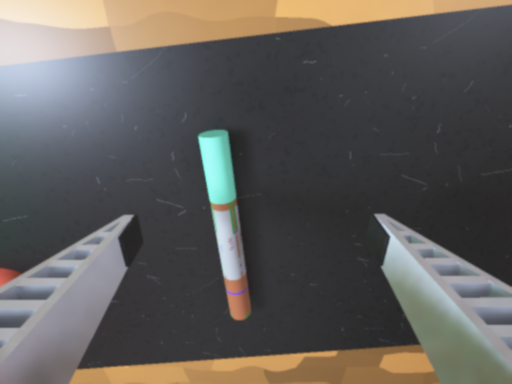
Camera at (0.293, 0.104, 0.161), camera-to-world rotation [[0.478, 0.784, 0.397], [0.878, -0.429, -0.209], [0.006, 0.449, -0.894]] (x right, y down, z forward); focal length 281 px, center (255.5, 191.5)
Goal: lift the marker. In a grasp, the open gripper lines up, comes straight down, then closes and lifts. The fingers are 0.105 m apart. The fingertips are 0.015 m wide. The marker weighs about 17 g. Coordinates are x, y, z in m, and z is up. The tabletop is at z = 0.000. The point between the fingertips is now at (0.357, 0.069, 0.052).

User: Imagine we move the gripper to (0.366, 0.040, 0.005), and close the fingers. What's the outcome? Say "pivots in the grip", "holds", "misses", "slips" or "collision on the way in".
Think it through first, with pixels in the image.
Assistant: Open fingertips: (140, 214) and (303, 214)
Their height above the table: 0.005 m
Way in: clear.
The fingers overlap it by 0.011 m from their tips.
Width at the pads: 0.017 m
Once gripped, the pads press on it head-on.
Weight: about 17 g
Center of mass: (229, 237), 0.016 m horizontally from the middle of where it's gripped
The pads can hold that.
Answer: holds

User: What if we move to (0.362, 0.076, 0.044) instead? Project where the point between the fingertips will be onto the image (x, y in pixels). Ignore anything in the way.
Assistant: (272, 219)

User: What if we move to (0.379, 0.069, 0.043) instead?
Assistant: (274, 248)

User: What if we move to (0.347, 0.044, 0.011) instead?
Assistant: (210, 193)

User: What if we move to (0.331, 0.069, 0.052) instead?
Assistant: (224, 182)
